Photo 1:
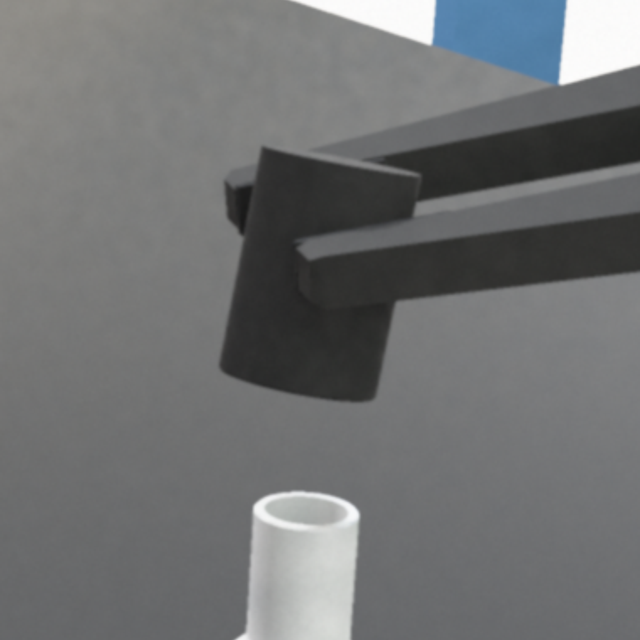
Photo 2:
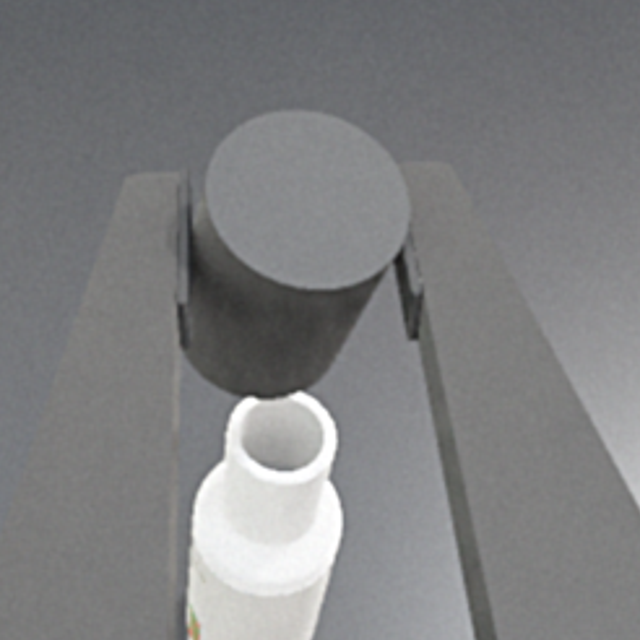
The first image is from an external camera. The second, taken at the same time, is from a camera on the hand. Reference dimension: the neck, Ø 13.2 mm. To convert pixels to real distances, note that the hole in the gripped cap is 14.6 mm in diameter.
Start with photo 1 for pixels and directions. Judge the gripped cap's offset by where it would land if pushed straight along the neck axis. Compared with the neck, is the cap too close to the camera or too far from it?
Too close

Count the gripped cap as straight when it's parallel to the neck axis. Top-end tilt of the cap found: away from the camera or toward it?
The top end is tilted 9° away from the camera.

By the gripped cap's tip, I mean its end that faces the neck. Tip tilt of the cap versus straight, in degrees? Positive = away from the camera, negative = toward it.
-9°

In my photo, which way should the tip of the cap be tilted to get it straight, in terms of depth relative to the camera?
Away from the camera

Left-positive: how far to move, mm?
-2 mm

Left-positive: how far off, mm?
2 mm

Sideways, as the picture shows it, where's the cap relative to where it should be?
Too far left

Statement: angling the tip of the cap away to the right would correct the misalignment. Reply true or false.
true

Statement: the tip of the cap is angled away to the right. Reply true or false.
false

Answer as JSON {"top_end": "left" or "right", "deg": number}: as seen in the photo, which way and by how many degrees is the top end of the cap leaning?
{"top_end": "right", "deg": 8}
